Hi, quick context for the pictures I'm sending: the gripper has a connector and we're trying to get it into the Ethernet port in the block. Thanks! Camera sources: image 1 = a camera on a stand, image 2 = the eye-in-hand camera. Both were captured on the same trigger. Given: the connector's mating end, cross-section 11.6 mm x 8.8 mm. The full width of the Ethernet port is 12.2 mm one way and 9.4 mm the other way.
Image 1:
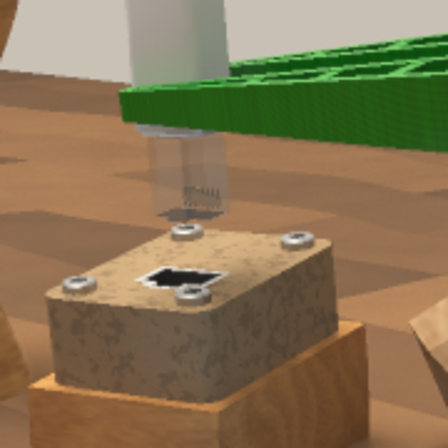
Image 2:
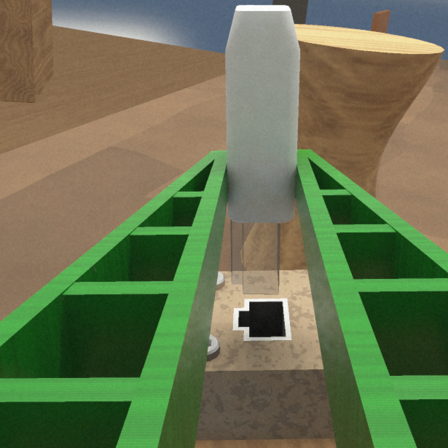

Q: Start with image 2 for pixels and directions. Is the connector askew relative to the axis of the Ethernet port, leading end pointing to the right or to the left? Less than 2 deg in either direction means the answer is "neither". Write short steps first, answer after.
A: Leading end at (260, 278)
30 mm back along its center line: (261, 127)
If it were straight, that would be at (258, 126)
The difference has a component of 3.5 px to the right
At about 5.8 px/mm, that's 3.5 / 5.8 = 0.6 mm
Its rear end leans asin(0.6 / 30) = 1° that way, so its leading end points to the left
So: neither
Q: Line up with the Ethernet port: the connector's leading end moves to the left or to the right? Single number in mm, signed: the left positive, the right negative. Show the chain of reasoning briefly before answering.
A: Leading end at (260, 278), Ethernet port at (266, 318)
Gap along the axis ≈ 12.1 mm
Pushed straight in, it lands at (261, 331)
Its miss has a component of 5.4 px to the left
Scale that way ≈ 4.95 px/mm
Offset = 5.4 / 4.95 = 1.1 mm
So: -1.1
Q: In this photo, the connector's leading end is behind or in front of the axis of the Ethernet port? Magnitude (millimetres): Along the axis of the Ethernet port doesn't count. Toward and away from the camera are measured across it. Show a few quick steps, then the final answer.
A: Image 2: leading end at (260, 278), Ethernet port at (266, 318)
Image 1: leading end at (192, 214), Ethernet port at (182, 277)
Let g be the gap along the axis, d the offset away from image 2's camera, and s the offset to the right in image 2
s ≈ -1.1 mm
In image 2 it looks 7.5 mm out along the axis: 0.82 g + 0.58 d = 7.5
In image 1 it looks 2.8 mm across the axis (right is positive): -0.82 d + 0.57 s = 2.8
Solving: g = 12.1 mm, d = -4.2 mm
So: in front, 4.2 mm
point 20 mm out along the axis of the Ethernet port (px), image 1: (171, 167)
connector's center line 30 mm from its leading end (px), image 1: (177, 44)
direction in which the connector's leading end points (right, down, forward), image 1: [0.11, 0.98, 0.18]
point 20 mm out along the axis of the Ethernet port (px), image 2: (265, 231)
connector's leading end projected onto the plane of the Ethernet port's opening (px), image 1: (198, 281)
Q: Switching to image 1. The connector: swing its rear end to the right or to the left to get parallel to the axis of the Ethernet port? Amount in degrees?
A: left, 1 deg
